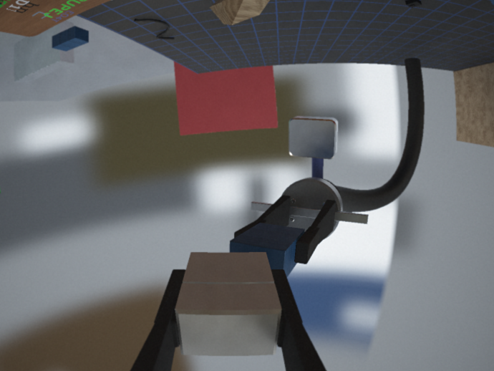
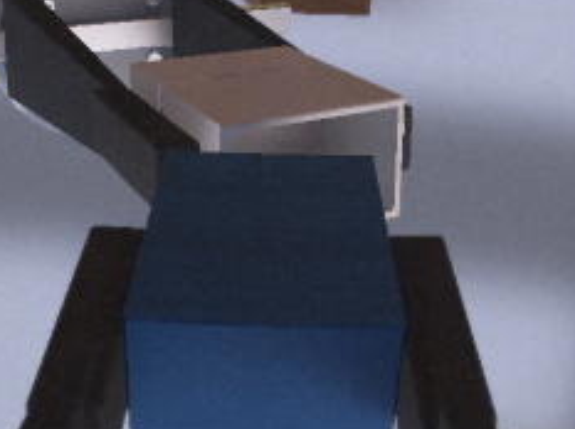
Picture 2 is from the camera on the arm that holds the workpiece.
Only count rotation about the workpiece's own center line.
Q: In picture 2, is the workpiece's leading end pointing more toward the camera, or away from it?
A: away
